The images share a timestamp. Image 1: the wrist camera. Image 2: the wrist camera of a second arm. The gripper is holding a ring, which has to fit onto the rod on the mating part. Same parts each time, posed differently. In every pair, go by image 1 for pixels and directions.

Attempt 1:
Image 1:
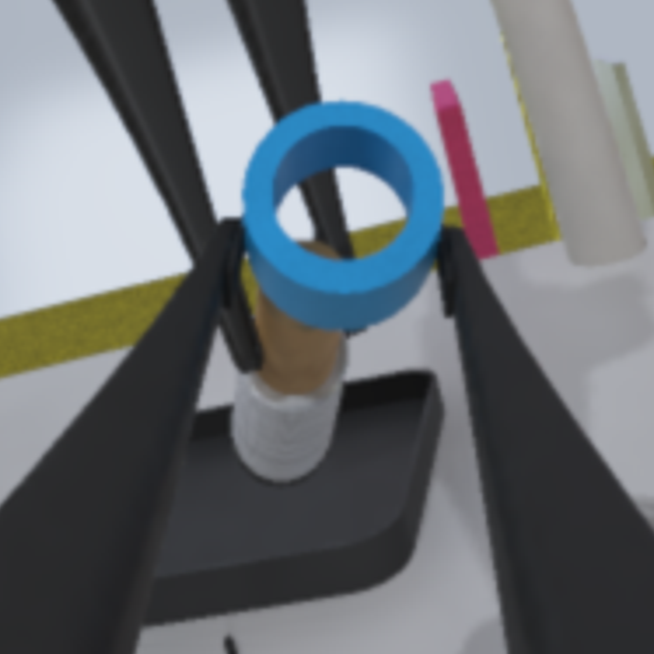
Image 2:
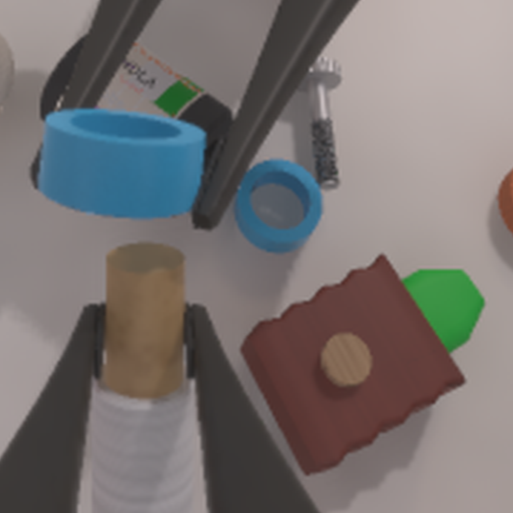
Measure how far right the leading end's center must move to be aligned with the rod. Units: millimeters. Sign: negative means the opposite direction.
-4.3
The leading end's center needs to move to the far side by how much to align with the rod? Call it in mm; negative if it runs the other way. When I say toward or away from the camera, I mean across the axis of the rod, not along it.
-2.7
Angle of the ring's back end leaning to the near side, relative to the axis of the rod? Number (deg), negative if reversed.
4
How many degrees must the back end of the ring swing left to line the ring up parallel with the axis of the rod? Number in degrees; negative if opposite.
-4
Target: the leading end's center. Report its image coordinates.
(341, 230)
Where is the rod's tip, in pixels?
(304, 282)

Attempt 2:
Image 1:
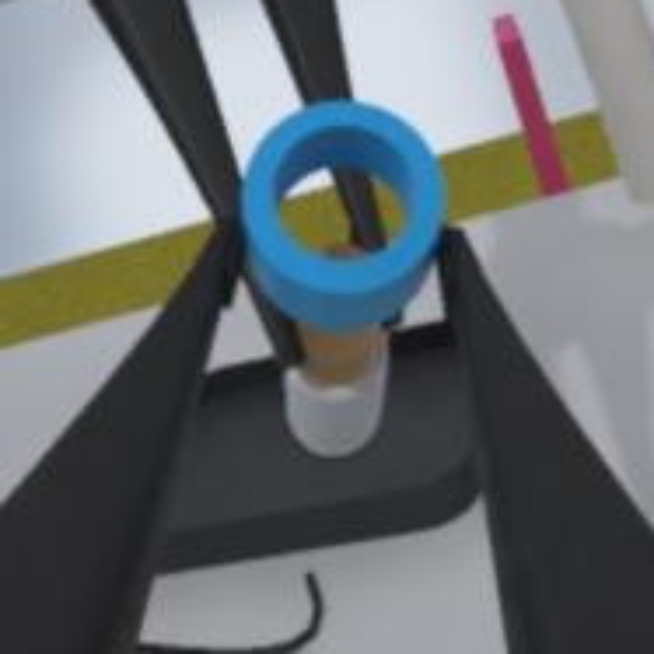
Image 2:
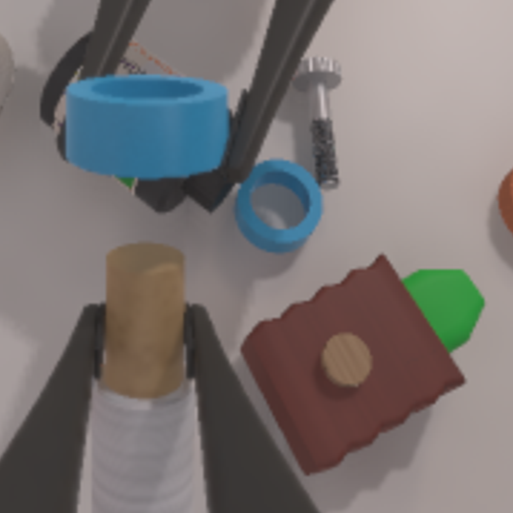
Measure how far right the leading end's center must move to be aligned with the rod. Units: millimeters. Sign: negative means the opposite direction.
0.0
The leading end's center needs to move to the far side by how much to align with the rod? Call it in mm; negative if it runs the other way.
0.0
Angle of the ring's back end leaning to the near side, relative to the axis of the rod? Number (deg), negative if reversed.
0
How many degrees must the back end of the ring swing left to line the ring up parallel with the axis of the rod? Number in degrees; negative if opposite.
0
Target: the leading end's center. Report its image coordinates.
(341, 230)
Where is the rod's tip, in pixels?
(339, 285)

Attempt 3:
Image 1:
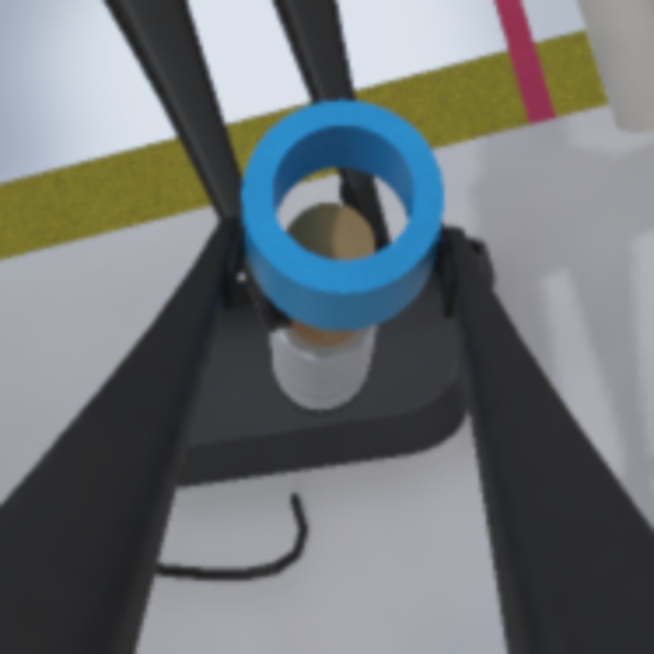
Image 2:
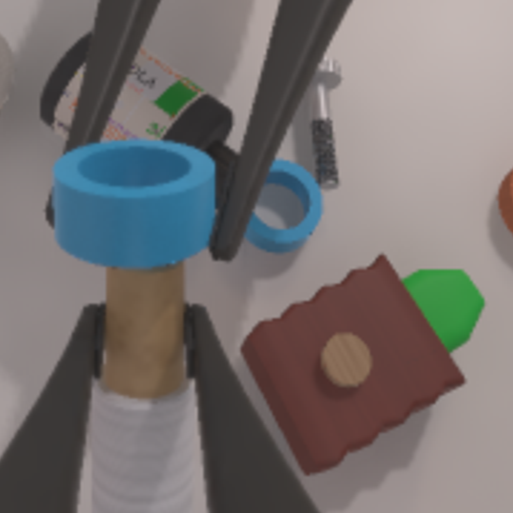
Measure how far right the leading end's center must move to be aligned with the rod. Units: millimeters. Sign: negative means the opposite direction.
-1.8
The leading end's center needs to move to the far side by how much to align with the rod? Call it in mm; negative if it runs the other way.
-0.9
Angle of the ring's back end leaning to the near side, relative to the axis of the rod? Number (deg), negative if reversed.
-4
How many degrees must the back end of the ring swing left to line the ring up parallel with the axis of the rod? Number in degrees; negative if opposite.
-1
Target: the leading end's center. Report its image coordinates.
(341, 230)
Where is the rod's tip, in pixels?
(328, 248)
